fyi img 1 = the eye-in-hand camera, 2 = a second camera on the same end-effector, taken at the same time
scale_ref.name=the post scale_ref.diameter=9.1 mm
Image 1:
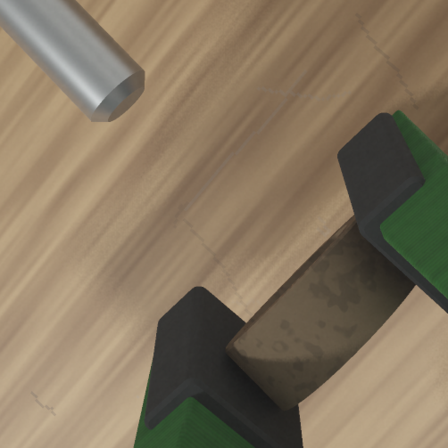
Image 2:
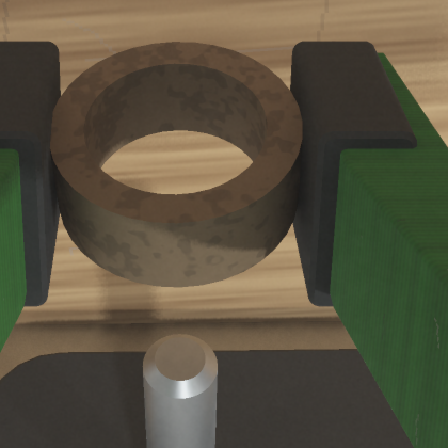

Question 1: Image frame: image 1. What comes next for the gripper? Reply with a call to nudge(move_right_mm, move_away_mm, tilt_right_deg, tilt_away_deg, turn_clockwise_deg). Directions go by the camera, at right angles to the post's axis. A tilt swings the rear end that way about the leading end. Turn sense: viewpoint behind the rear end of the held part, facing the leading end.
nudge(-0.2, -0.6, -1, 0, 0)
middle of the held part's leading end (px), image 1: (295, 276)
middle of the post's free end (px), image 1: (126, 104)
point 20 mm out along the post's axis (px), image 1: (239, 221)
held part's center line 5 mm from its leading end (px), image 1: (325, 306)
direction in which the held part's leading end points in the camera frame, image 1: [-0.71, -0.70, 0.11]
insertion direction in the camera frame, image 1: [-0.69, -0.71, 0.11]
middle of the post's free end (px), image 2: (180, 358)
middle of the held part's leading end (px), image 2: (178, 192)
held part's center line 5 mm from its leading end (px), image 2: (176, 158)
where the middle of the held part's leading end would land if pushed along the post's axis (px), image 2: (179, 354)
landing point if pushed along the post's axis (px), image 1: (128, 104)

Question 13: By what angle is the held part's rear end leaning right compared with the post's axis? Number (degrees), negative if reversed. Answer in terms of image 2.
-1

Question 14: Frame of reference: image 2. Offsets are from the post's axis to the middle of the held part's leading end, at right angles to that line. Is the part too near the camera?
No

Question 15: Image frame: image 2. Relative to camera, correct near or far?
Near
